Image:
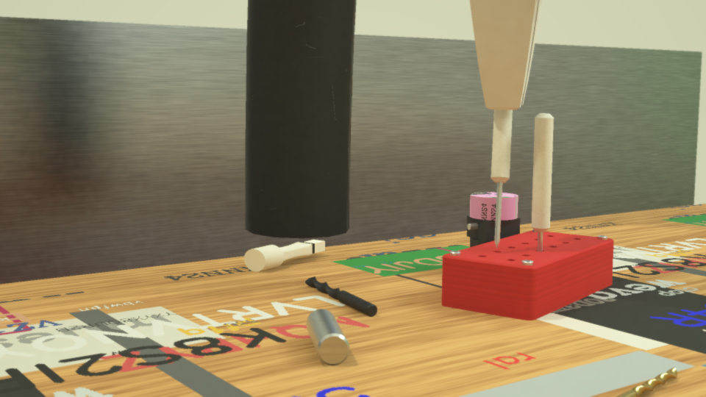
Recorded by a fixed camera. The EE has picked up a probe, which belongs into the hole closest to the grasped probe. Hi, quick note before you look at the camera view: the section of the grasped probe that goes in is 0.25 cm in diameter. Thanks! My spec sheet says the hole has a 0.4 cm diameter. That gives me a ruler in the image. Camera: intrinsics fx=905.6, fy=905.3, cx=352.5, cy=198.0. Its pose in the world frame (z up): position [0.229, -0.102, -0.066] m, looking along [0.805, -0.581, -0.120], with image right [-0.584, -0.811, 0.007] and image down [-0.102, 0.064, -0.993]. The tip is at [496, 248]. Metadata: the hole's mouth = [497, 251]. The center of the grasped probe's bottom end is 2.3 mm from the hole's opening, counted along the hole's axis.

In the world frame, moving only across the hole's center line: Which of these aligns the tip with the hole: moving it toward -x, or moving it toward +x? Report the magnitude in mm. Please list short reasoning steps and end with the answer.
Move to the right ≈ 0.2 mm, along [-0.71, -0.71, 0.00]
Move away from the viewer ≈ 3.9 mm, along [0.71, -0.71, 0.00]
x: 0.2 × -0.71 + 3.9 × 0.71 = 2.6 mm
Final answer: +x, 2.6 mm
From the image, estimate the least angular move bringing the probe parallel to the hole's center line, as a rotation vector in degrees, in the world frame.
[-11, -9, 0]
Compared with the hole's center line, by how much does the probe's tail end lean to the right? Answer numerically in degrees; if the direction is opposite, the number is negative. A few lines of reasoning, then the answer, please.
Tip at [496, 248]
50 mm back along its center line: [501, 146]
If it were straight, that would be at [499, 144]
The difference has a component of 2.1 px to the right
At about 2.11 px/mm, that's 2.1 / 2.11 = 1.0 mm
Its tail end leans asin(1.0 / 50) = 1° that way, so its tip points to the left
Final answer: 1
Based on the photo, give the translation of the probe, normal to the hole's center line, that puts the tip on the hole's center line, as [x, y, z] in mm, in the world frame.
[2.6, -3.0, 0.0]
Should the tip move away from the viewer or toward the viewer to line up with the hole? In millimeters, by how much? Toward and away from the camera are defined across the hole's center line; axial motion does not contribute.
Unclear from this view: probably between 6.0 mm toward and 6.0 mm away. I'd look again from closer, or from another side.
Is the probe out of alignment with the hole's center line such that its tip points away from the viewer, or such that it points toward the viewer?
Toward
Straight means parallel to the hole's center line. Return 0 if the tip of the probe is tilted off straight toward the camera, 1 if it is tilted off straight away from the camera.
0
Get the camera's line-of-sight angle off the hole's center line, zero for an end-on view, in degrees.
80°
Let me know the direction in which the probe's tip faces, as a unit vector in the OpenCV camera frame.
[-0.07, 0.99, -0.12]
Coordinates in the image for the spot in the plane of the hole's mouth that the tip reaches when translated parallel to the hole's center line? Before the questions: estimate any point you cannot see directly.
[496, 253]
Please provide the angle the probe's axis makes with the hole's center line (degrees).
14°
